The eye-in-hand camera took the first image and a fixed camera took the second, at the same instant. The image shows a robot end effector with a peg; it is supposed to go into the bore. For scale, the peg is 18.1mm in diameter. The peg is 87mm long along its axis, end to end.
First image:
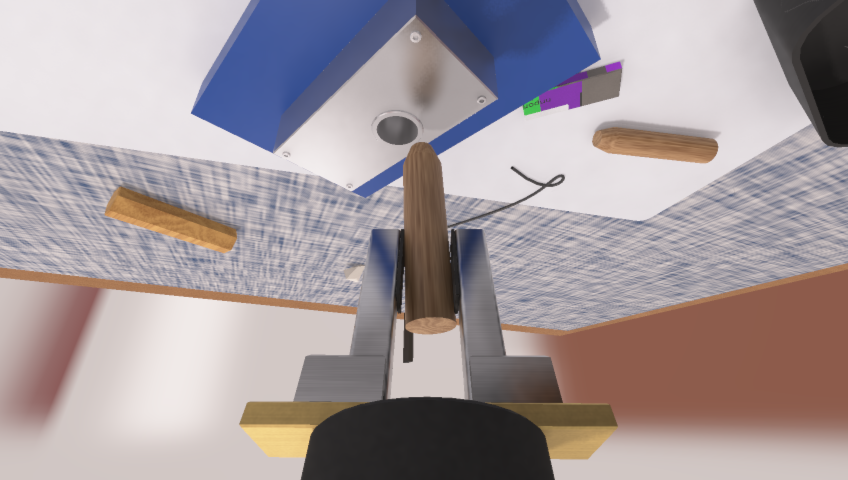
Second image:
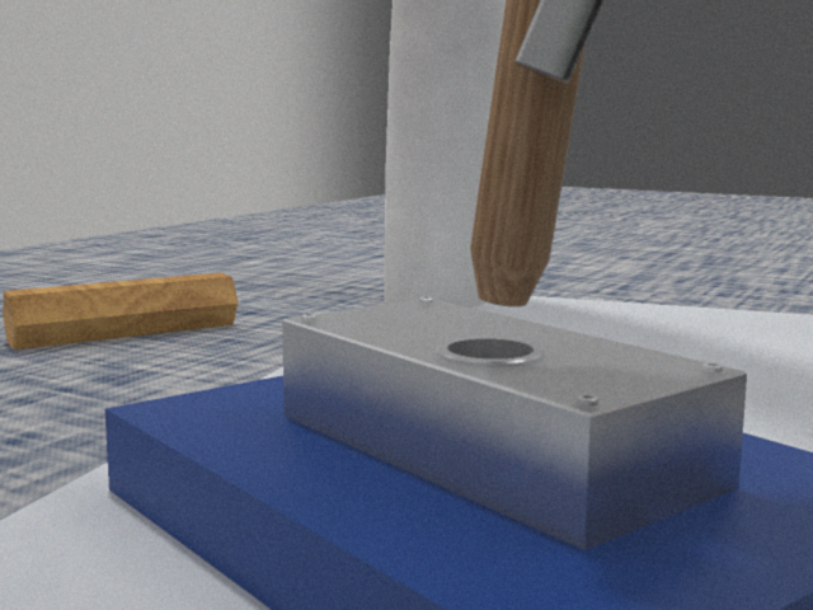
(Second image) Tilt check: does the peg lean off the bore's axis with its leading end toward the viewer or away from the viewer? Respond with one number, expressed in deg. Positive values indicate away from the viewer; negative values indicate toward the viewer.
+3
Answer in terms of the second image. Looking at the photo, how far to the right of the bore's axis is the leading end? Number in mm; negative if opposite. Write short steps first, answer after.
Leading end at (502,300), bore at (490,348)
Gap along the axis ≈ 14.3 mm
Pushed straight in, it lands at (501,361)
Its miss has a component of 11.0 px to the right
Scale that way ≈ 4.25 px/mm
Offset = 11.0 / 4.25 = 2.6 mm
=> +2.6
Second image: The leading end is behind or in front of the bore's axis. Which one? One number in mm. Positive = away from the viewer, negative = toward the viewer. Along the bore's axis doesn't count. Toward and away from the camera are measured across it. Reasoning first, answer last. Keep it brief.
The second image: leading end at (502,300), bore at (490,348)
The first image: leading end at (421,150), bore at (397,131)
Let g be the gap along the axis, d the offset away from the second image's camera, and s the offset to the right in the second image
s ≈ 2.6 mm
In the second image it looks 11.1 mm out along the axis: 0.97 g + 0.23 d = 11.1
In the first image it looks 11.9 mm across the axis (right is positive): -1.0 d - 0.09 s = 11.9
Solving: g = 14.3 mm, d = -12.1 mm
=> -12.1
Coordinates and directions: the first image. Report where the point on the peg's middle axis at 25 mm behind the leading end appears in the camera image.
(423,190)
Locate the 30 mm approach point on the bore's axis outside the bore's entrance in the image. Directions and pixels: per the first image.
(395,180)
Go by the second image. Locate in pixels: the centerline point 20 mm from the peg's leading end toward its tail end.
(515,213)
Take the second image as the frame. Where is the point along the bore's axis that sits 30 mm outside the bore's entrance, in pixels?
(493,225)
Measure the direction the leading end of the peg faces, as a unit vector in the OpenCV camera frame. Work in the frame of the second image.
[-0.13, 0.96, 0.24]
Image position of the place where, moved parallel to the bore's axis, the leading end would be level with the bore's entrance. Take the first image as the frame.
(421,127)
